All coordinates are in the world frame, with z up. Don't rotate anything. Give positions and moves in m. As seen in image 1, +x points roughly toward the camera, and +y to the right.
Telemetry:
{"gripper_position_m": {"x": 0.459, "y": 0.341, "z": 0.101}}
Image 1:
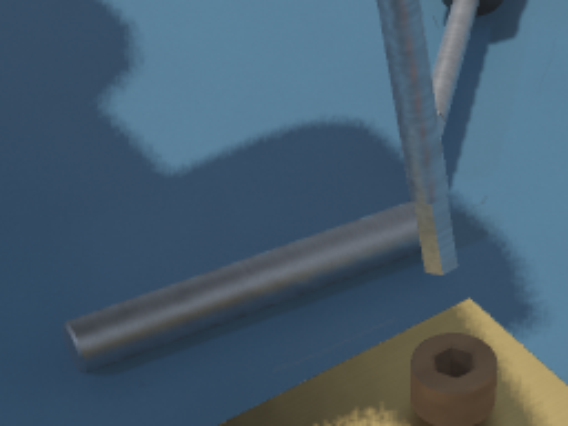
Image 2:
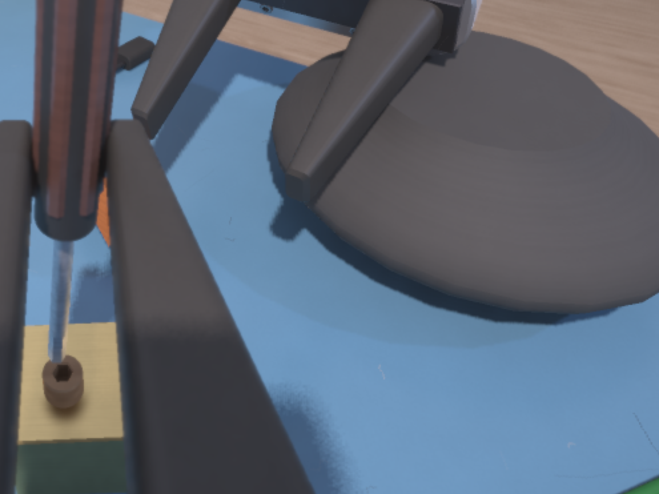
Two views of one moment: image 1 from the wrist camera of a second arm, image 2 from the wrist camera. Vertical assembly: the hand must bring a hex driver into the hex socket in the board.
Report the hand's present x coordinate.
0.459 m
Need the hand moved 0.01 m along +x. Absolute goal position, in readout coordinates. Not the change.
{"x": 0.469, "y": 0.341, "z": 0.101}
